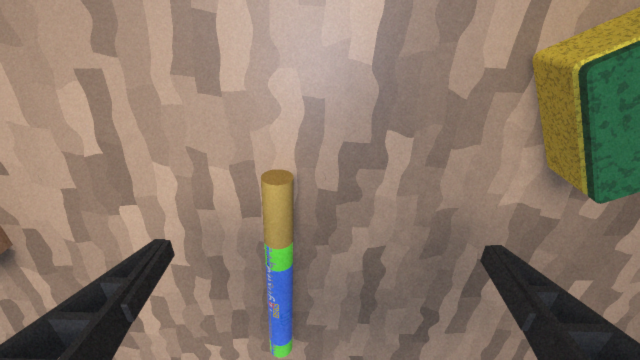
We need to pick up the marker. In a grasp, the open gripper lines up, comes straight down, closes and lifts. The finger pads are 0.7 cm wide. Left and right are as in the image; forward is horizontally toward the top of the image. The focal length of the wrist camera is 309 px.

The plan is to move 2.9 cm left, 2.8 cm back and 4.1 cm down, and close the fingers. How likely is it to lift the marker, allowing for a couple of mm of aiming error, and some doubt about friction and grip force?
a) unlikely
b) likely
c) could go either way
a

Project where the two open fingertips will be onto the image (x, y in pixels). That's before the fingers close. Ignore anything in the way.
(164, 232) and (371, 236)
